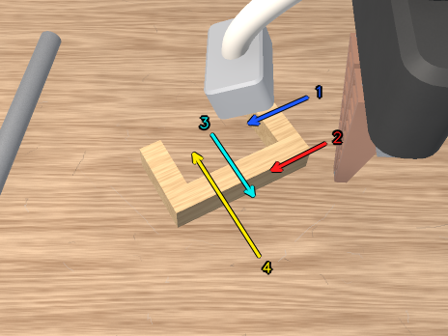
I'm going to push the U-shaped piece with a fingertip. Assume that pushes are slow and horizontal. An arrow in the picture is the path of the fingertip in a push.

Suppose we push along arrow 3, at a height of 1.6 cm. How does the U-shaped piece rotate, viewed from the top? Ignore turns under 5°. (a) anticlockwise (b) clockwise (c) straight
c
